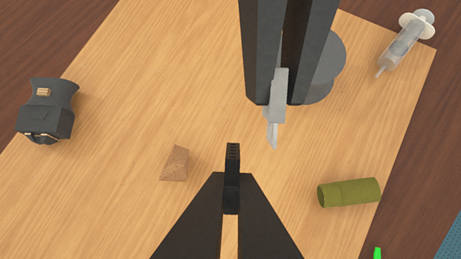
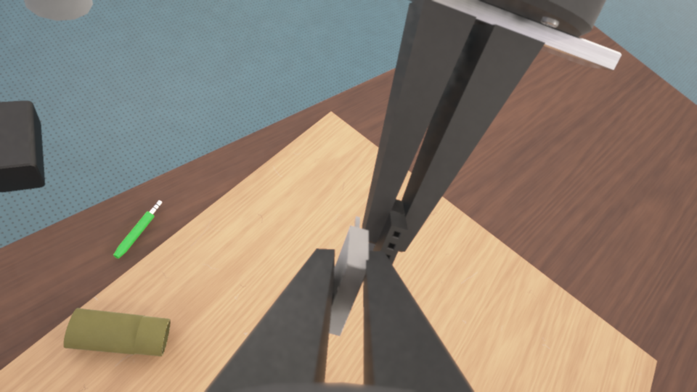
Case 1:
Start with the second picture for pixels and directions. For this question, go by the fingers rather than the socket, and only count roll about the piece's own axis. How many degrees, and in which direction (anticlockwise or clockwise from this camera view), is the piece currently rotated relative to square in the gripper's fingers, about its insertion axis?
15.5°, clockwise

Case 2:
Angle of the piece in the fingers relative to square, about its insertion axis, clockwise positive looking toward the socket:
+15.5°

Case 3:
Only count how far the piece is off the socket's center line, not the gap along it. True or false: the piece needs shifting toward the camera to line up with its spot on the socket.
False

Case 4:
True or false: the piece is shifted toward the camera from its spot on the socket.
True

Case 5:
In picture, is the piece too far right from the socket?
No

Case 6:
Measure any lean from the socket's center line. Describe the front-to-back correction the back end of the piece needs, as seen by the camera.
Leaning toward the camera

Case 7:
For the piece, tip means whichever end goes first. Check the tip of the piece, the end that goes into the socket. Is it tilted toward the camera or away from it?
Toward the camera

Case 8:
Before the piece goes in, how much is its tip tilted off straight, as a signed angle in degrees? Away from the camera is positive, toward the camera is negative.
-2.6°
